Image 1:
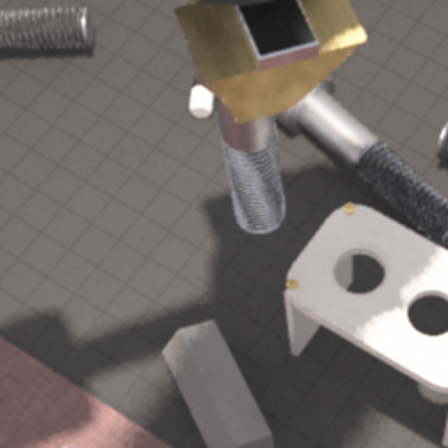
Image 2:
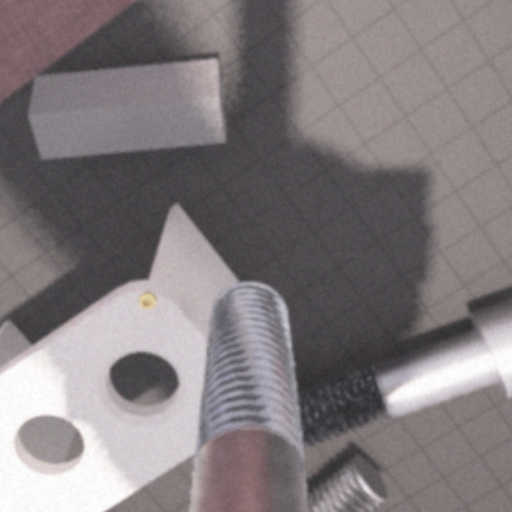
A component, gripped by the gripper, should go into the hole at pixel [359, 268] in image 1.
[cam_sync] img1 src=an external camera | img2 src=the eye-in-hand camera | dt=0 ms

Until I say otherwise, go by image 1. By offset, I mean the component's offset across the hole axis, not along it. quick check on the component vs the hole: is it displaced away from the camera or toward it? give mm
away from the camera, 20.1 mm

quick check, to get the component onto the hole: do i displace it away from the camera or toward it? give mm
toward the camera, 20.1 mm

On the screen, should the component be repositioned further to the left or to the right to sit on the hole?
It should be repositioned further to the right.

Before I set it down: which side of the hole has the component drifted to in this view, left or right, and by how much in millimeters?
Left, 37.8 millimeters
